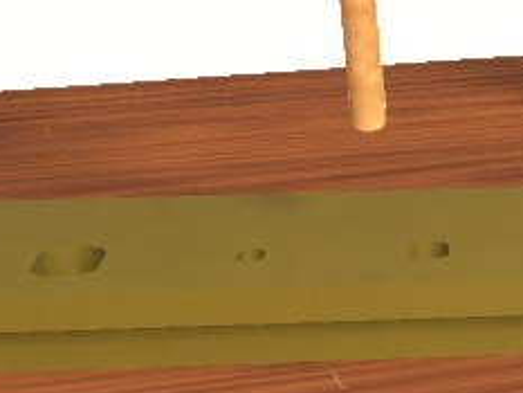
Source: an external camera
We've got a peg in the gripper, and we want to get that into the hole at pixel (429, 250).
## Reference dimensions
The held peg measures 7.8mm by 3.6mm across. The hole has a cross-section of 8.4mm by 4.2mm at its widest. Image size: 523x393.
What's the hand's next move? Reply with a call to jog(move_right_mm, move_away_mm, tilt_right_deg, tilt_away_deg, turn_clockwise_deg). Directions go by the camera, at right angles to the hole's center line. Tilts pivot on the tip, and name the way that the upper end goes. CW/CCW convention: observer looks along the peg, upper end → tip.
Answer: jog(5.5, -5.3, 0, 17, -1)
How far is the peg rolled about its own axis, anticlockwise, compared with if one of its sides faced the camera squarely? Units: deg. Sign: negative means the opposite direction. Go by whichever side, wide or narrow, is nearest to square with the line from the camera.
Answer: -4
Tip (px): [368, 114]
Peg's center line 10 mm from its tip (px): [360, 26]
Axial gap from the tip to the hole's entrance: 13.7 mm
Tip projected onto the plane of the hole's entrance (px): [378, 241]
